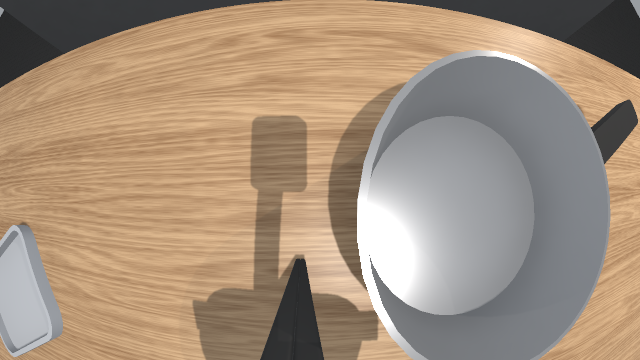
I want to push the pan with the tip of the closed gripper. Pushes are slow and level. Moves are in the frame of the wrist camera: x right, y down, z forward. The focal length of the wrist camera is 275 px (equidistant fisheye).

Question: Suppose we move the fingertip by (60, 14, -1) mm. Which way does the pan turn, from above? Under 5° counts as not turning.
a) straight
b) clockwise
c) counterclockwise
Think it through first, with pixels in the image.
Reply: The push goes from (300, 261) to (398, 281).
In the image, it goes mostly right.
The center of mass is at (486, 211). Projected to the push's height, it's at (470, 212).
The push's line passes below the center of mass.
Pushing right, below the center of mass, turns it counterclockwise.
Answer: c
